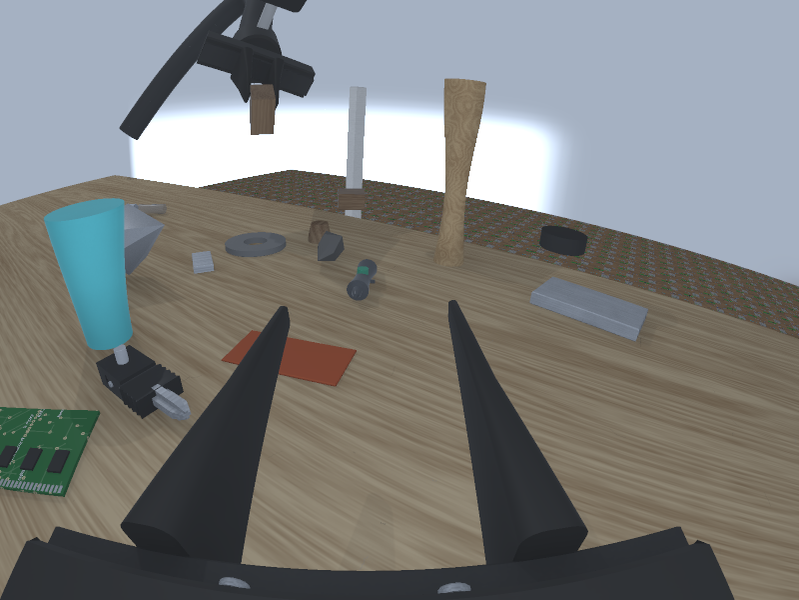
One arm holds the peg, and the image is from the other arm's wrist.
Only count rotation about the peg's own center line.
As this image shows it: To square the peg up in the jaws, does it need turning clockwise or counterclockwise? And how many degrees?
21° clockwise

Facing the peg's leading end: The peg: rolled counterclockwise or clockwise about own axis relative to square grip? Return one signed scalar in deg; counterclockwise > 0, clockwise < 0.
21

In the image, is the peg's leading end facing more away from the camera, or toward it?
toward

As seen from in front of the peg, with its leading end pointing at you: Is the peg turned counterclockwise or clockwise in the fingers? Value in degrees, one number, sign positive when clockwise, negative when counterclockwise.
-21
